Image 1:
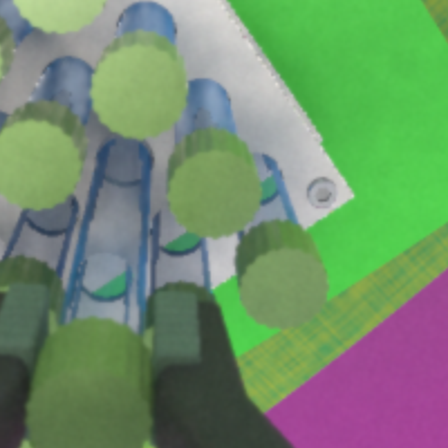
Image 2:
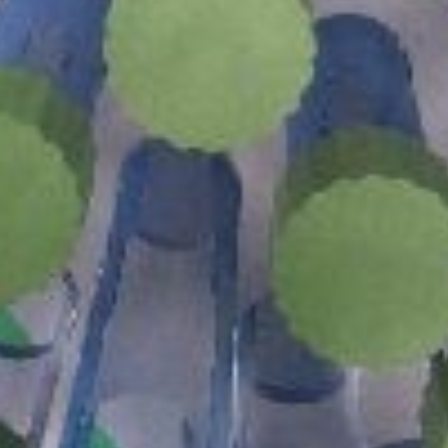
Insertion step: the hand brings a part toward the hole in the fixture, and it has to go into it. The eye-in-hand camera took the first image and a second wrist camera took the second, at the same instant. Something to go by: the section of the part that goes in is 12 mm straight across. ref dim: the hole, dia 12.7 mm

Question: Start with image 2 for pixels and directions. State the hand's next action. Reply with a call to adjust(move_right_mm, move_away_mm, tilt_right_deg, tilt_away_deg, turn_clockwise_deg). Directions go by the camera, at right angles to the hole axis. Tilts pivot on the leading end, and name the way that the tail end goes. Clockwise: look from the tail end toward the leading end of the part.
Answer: adjust(-0.1, 0.2, 0, 0, 0)
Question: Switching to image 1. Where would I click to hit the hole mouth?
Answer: (124, 159)
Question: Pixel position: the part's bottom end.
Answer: (124, 162)
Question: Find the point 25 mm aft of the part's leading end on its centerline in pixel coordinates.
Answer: (118, 202)
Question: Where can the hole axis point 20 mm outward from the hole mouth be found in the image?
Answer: (120, 190)
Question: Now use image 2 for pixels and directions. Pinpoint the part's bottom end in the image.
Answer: (179, 192)
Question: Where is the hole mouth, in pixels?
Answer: (178, 190)
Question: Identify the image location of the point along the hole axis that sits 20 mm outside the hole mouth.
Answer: (169, 259)
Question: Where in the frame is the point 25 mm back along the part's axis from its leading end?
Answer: (167, 281)
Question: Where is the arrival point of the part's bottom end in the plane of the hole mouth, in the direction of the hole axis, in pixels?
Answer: (179, 188)
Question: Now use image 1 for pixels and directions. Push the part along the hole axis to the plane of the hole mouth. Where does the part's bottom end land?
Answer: (124, 160)
